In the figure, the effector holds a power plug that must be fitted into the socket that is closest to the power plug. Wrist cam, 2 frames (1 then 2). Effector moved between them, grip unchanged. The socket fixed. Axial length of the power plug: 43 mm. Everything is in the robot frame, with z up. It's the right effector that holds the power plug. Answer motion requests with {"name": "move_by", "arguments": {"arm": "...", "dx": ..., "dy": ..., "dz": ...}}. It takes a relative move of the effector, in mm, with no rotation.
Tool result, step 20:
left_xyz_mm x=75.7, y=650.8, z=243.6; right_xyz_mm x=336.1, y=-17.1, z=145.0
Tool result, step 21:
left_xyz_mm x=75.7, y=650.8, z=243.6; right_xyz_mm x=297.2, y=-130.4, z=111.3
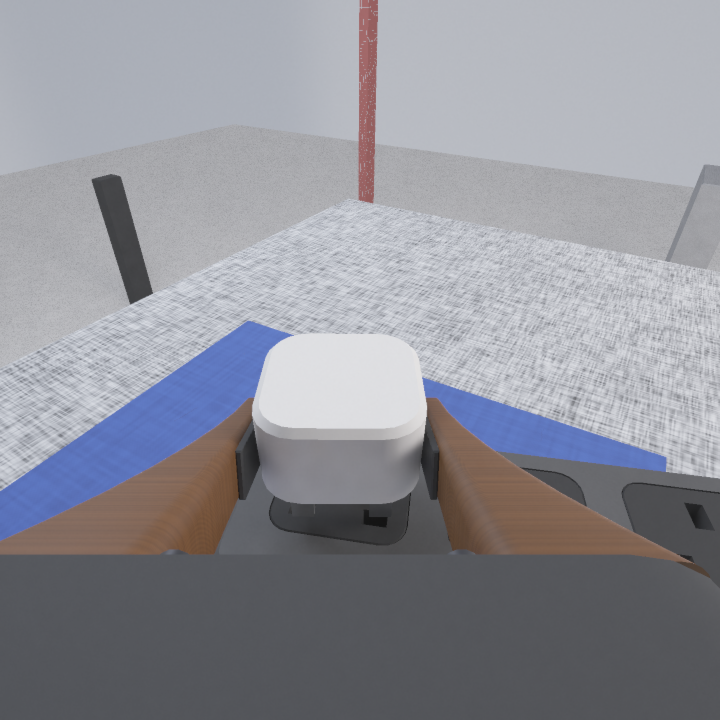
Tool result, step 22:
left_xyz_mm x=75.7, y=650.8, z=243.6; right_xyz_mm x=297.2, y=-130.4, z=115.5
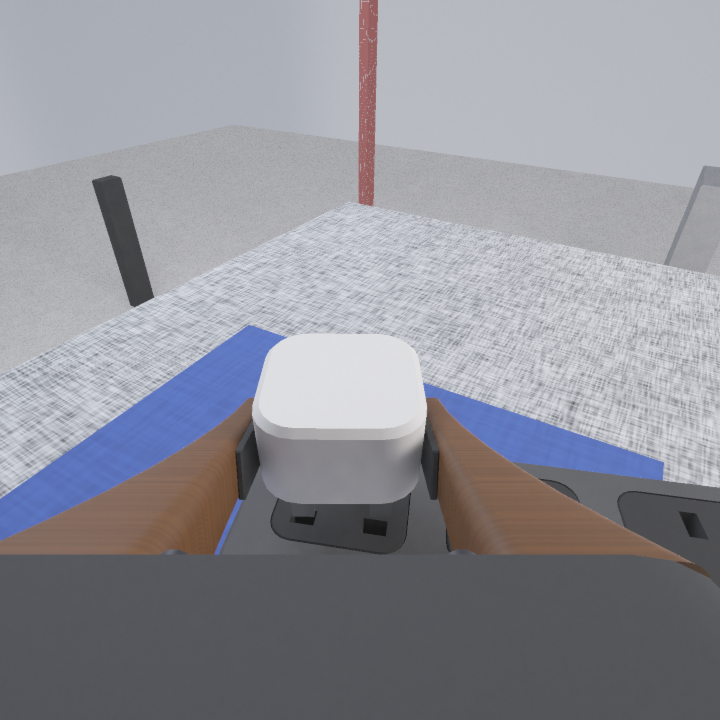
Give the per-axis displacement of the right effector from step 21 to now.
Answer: x=0.0, y=0.0, z=4.2
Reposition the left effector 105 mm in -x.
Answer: {"name": "move_by", "arguments": {"arm": "left", "dx": -105.0, "dy": 0.0, "dz": 0.0}}
